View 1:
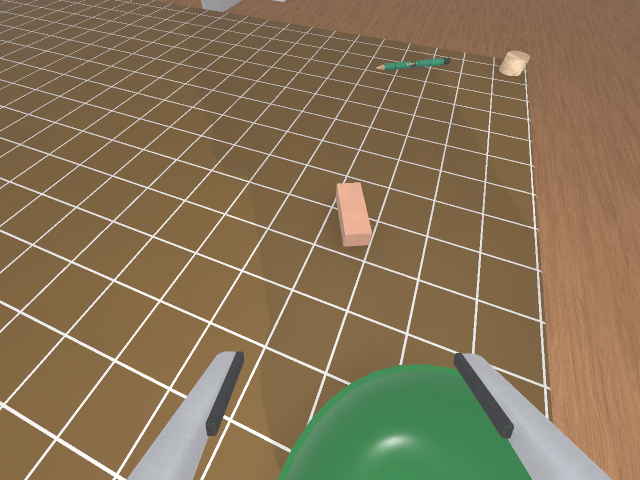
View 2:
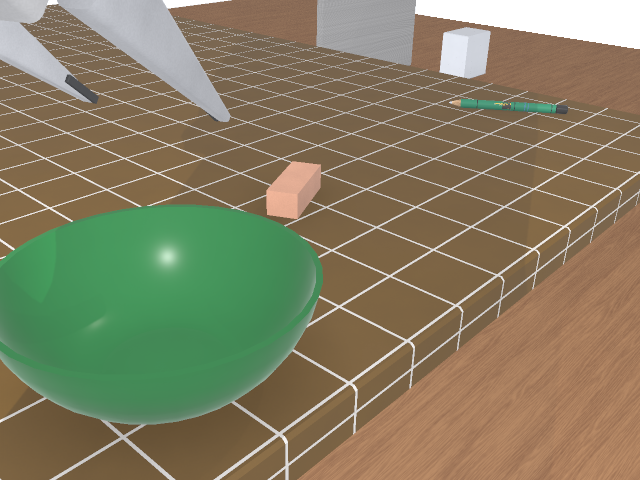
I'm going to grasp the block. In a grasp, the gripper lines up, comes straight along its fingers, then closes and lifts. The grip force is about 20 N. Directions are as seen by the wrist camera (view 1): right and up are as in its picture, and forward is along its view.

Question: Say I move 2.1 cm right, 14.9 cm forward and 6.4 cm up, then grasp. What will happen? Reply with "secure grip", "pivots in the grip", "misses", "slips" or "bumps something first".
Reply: secure grip

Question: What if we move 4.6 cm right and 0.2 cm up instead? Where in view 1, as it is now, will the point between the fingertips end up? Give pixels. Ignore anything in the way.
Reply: (487, 349)

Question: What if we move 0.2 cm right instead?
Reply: (356, 356)

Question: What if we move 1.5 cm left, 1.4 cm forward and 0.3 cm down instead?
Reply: (306, 348)

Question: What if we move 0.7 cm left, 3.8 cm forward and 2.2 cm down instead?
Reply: (325, 366)

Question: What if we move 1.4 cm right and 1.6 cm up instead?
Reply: (392, 309)

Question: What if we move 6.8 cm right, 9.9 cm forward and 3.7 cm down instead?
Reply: (430, 345)
